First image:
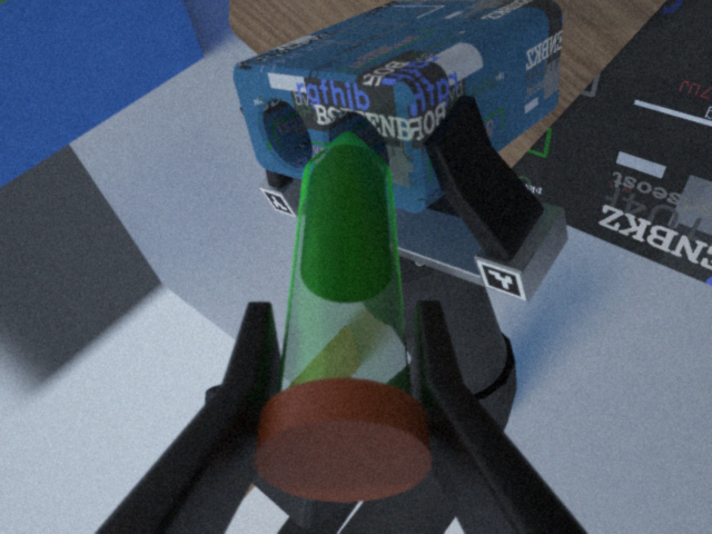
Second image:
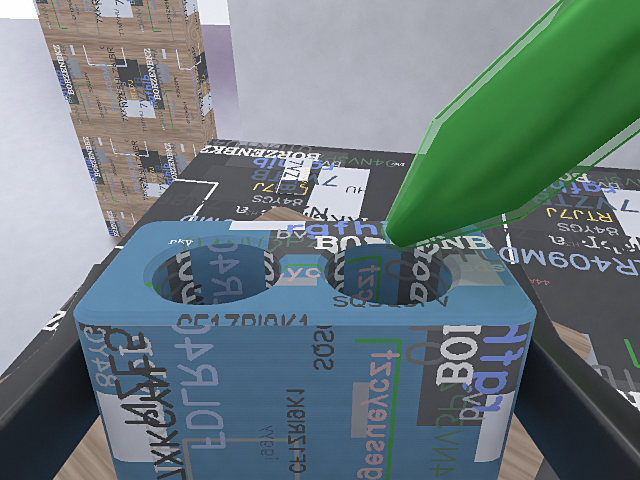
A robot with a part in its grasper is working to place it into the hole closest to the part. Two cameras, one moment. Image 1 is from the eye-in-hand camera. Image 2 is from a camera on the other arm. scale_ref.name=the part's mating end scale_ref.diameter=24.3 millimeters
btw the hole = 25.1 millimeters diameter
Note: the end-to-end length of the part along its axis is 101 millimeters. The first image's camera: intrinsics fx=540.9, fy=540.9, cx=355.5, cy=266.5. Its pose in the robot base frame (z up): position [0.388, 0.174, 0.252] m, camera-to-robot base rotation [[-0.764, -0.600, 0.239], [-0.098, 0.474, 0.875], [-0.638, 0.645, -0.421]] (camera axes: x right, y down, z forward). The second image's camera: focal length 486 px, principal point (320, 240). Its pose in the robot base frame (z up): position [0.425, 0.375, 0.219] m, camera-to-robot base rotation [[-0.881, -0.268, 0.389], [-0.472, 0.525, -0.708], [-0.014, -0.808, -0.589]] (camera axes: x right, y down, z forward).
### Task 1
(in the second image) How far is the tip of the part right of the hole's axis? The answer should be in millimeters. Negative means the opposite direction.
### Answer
0.4
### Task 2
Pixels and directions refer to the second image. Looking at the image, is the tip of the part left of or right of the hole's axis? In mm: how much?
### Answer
0.4 mm right
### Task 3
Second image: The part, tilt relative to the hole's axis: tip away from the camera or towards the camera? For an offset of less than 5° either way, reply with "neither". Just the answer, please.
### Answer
neither
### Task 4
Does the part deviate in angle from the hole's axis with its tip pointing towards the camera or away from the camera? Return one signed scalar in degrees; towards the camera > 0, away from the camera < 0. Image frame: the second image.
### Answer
-3.5
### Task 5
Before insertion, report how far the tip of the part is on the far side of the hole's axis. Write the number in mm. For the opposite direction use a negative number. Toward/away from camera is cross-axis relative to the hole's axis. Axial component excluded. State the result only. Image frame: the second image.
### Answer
5.2
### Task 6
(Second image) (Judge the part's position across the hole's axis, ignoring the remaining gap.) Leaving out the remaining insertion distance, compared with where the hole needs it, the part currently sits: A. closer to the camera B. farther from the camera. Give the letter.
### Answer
B
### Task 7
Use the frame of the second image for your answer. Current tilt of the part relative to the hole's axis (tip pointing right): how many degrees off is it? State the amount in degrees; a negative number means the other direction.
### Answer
-41.8
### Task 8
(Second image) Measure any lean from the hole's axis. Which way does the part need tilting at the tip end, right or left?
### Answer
Right
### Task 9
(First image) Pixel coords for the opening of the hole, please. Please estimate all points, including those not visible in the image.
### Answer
(354, 151)
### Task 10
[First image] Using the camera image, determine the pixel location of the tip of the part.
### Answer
(347, 140)
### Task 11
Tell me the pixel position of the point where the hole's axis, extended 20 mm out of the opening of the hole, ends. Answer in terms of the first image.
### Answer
(308, 179)
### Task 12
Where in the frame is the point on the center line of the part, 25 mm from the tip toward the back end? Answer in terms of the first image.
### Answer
(347, 191)
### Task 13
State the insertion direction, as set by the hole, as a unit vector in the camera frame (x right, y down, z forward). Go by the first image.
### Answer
[0.67, -0.52, 0.54]
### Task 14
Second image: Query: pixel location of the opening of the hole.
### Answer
(387, 265)
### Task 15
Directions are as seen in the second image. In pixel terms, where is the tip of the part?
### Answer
(391, 239)
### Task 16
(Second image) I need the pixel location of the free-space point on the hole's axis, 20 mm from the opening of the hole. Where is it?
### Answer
(394, 167)
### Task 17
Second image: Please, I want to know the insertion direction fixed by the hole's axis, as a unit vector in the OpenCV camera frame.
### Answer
[0.00, 0.90, 0.44]
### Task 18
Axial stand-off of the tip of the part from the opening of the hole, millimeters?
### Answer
3.1 mm
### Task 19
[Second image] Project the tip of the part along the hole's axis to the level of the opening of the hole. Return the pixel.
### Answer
(390, 253)
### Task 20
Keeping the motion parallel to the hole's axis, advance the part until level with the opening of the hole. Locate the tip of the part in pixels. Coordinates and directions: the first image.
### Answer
(355, 136)
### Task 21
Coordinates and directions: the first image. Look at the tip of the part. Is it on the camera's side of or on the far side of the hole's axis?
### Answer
Camera's side
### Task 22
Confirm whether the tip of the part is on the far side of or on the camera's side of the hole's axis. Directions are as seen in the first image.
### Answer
Camera's side
